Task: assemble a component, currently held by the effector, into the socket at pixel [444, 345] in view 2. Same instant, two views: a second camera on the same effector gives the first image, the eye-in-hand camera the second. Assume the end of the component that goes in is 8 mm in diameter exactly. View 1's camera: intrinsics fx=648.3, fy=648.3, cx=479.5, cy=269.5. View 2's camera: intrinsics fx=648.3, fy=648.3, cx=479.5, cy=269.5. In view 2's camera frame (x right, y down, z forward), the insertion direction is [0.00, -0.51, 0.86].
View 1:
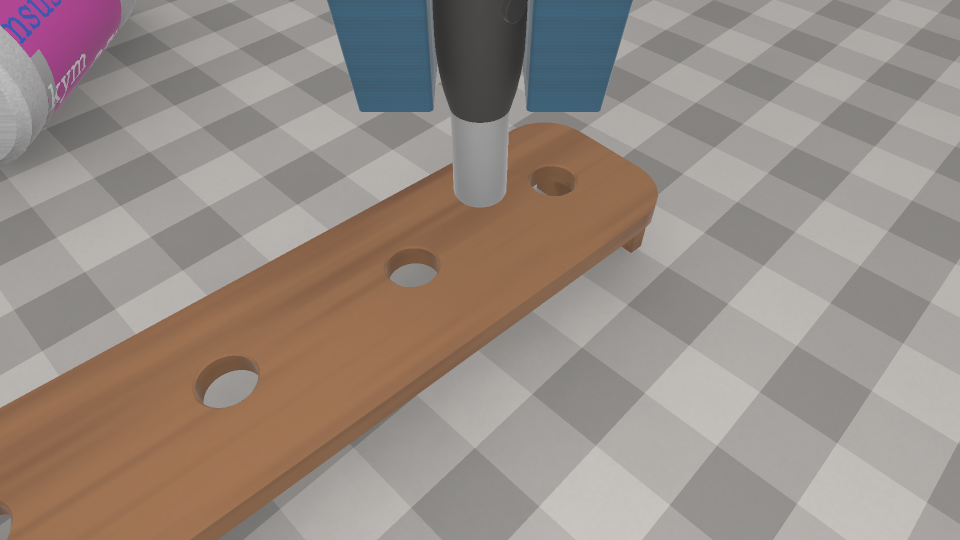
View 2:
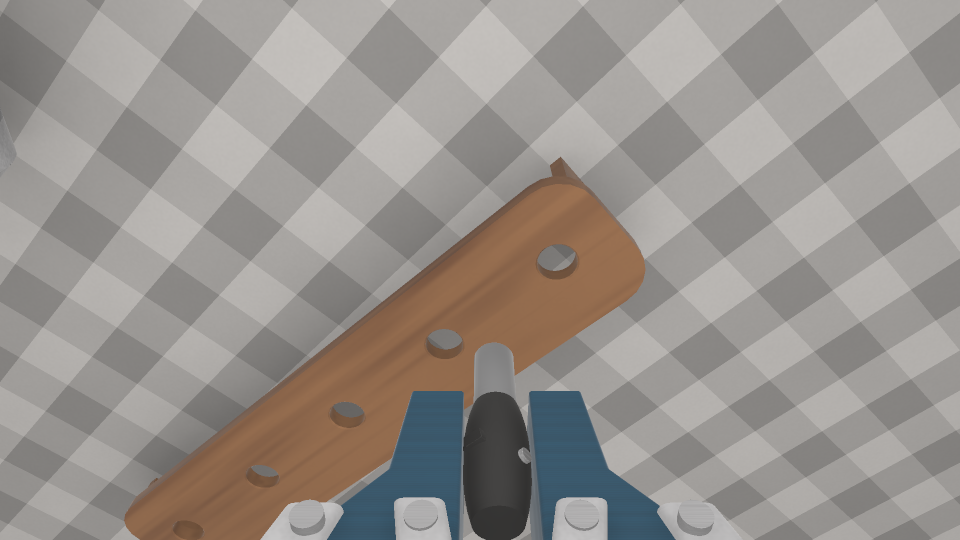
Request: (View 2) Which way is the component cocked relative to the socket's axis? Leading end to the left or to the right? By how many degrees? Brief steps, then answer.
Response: Leading end at (493, 357)
30 mm back along its center line: (497, 471)
If it were straight, that would be at (496, 471)
The difference has a component of 0.2 px to the right
At about 6.06 px/mm, that's 0.2 / 6.06 = 0.0 mm
Its tail end leans asin(0.0 / 30) = 0° that way
Final answer: 0°

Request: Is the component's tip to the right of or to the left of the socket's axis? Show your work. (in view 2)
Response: Leading end at (493, 357), socket at (444, 345)
Gap along the axis ≈ 11.1 mm
Pushed straight in, it lands at (492, 325)
Its miss has a component of 48.0 px to the right
Scale that way ≈ 4.52 px/mm
Offset = 48.0 / 4.52 = 10.6 mm
Final answer: right

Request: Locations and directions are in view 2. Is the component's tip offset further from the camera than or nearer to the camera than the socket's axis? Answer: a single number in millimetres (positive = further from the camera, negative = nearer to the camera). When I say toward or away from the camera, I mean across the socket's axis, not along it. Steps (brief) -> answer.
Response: View 2: leading end at (493, 357), socket at (444, 345)
View 1: leading end at (480, 190), socket at (412, 265)
Let g be the gap along the axis, d the offset away from view 2's camera, and s the offset to the right in view 2
s ≈ 10.6 mm
In view 2 it looks 1.7 mm out along the axis: 0.61 g + 0.79 d - 0.05 s = 1.7
In view 1 it looks 10.2 mm out along the axis: 0.68 g - 0.72 d - 0.13 s = 10.2
Solving: g = 11.0 mm, d = -5.7 mm
Final answer: -5.7
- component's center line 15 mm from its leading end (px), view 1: (480, 105)
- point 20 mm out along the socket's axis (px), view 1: (400, 166)
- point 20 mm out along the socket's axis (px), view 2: (439, 407)
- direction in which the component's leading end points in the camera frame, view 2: [0.00, -0.51, 0.86]
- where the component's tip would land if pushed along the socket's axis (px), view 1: (480, 241)

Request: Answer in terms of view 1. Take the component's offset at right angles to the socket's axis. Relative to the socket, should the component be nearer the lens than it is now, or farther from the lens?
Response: Nearer

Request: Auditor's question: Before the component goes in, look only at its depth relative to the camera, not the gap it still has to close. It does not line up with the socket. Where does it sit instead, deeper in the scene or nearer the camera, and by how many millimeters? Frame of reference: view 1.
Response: Deeper in the scene, 4.5 mm
